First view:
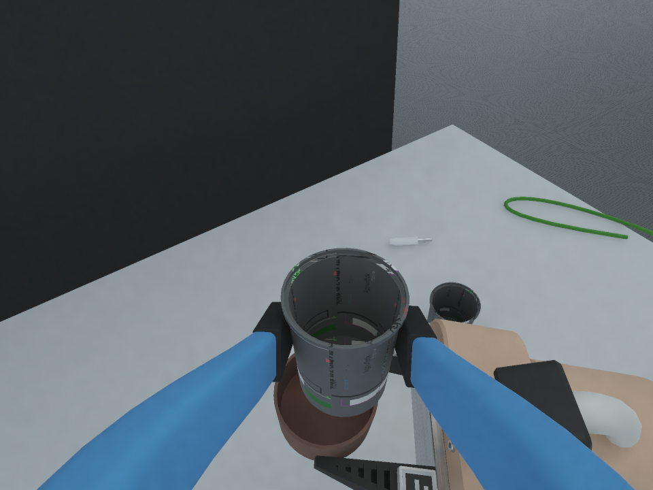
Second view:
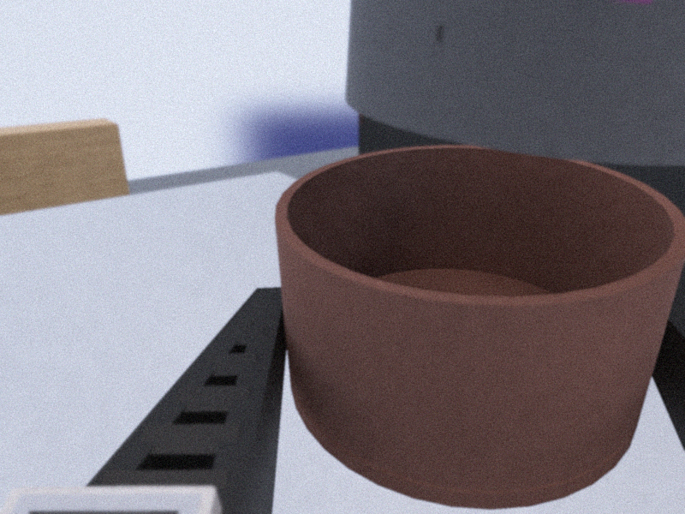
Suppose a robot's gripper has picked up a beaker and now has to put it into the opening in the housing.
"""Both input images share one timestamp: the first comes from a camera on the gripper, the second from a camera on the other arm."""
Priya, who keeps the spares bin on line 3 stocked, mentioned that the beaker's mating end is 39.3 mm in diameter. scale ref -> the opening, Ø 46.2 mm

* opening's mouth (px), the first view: (326, 390)
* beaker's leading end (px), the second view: (530, 113)
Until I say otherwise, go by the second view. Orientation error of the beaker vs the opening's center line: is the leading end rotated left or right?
left
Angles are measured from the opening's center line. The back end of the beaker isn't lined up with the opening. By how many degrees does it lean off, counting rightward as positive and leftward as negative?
+5.1°
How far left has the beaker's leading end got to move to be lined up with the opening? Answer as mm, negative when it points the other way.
6.0
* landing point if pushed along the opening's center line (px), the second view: (516, 222)
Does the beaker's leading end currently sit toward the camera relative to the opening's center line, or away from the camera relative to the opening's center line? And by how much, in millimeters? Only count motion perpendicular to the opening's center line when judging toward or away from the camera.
toward, 5.7 mm
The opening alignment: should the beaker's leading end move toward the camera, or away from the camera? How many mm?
away, 5.7 mm
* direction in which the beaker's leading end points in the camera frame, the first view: [0.02, 0.73, 0.68]
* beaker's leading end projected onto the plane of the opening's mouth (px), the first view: (341, 382)
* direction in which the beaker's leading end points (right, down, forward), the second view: [-0.07, 0.91, 0.42]
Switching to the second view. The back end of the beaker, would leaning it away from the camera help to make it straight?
No
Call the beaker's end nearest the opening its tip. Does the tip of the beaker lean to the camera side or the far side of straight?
It leans to the camera side, by 4.2°.
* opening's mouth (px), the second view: (467, 200)
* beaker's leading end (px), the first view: (342, 372)
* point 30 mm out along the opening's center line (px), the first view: (327, 365)
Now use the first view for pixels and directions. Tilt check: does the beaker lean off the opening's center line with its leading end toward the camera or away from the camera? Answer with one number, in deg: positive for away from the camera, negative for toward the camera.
-5.9
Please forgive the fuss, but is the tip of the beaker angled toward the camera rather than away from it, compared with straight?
Yes
